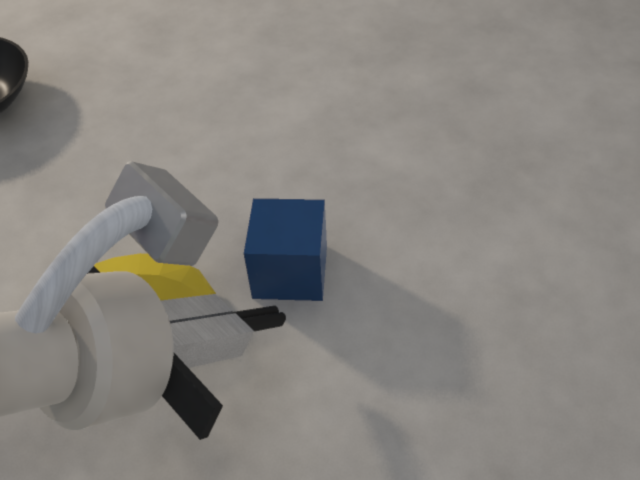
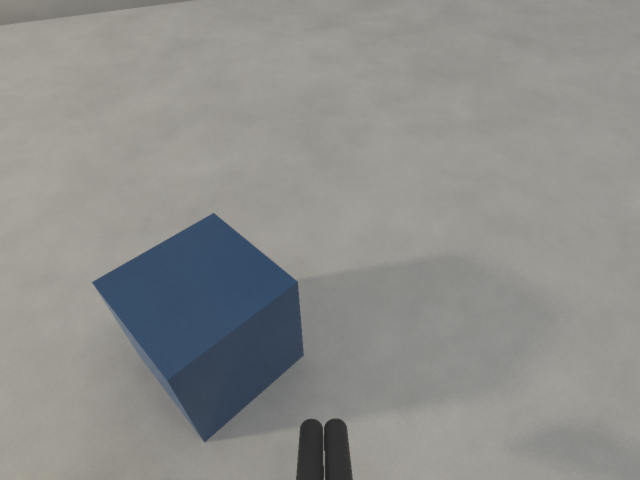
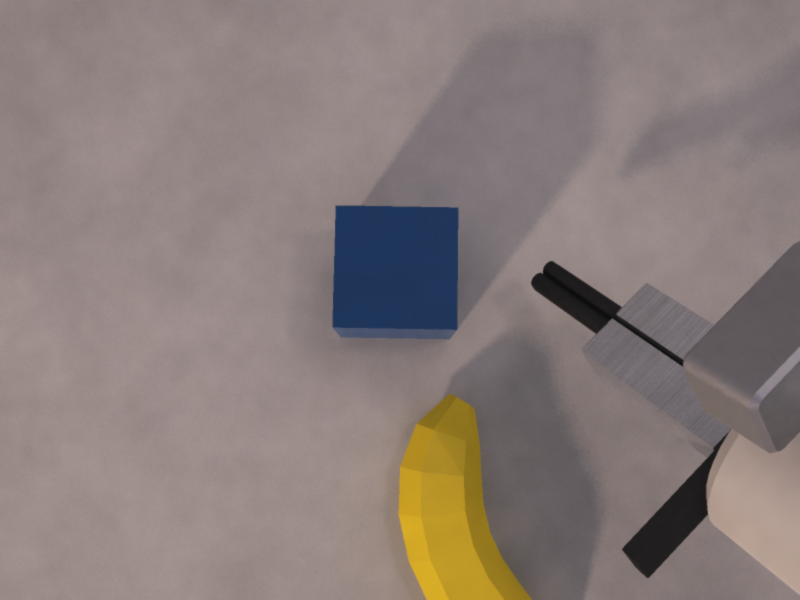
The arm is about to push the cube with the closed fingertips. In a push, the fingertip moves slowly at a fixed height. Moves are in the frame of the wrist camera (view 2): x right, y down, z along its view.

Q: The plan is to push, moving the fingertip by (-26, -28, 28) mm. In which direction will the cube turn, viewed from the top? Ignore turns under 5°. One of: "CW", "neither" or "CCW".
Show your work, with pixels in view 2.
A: The push goes from (323, 433) to (247, 315).
In view 2, it goes mostly up.
The center of mass is at (209, 322). Projected to the push's height, it's at (204, 308).
The push's line passes right of the center of mass.
Pushing up, right of the center of mass, turns it counterclockwise.
Answer: CCW

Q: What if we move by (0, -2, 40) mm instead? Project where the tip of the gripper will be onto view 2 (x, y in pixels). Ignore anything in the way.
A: (322, 378)

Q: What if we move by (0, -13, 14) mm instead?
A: (323, 371)

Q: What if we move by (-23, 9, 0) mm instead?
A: (243, 464)
